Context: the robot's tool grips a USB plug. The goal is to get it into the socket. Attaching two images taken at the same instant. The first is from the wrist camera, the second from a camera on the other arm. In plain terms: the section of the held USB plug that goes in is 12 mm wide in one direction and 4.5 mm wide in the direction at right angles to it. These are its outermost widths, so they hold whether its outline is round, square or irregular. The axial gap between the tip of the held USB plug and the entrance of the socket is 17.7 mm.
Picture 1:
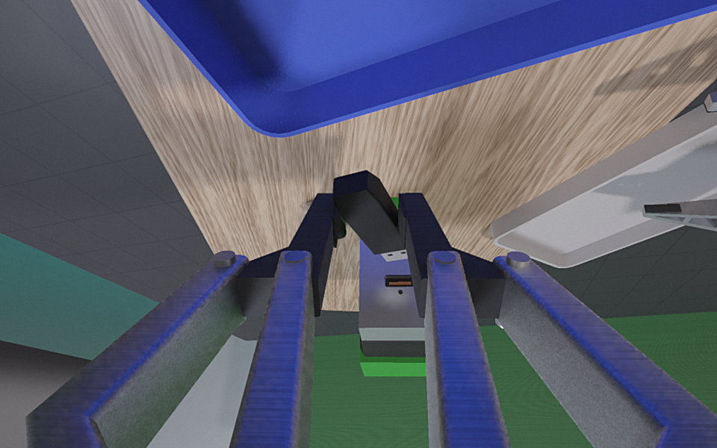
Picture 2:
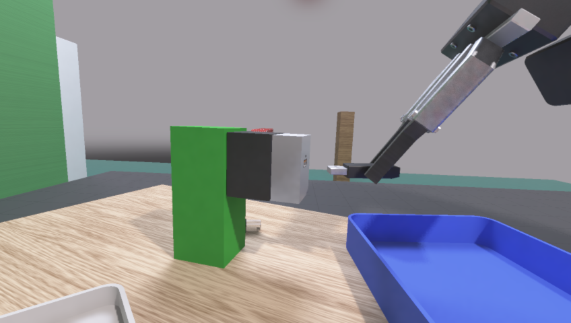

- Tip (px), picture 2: x=328, y=170
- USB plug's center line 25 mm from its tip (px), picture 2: x=362, y=170
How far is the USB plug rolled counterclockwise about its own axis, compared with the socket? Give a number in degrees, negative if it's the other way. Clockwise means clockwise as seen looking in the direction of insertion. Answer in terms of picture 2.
0
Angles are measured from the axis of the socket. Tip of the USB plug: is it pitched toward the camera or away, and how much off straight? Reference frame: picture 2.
Toward, 18°
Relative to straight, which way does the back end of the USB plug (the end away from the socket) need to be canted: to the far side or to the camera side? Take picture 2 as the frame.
Camera side
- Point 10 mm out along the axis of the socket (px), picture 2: x=318, y=163
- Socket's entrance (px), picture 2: x=305, y=162
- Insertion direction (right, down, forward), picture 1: [0.07, 0.52, 0.85]
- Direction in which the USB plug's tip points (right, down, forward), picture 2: [-1.00, -0.02, -0.06]
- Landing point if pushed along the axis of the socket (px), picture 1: x=399, y=272
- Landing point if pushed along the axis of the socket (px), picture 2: x=305, y=168
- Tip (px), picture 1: x=400, y=254
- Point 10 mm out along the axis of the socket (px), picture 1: x=400, y=271
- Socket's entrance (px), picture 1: x=399, y=280
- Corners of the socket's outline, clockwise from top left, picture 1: x=385, y=275, x=413, y=275, x=414, y=286, x=385, y=286
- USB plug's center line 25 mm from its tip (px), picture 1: x=380, y=225
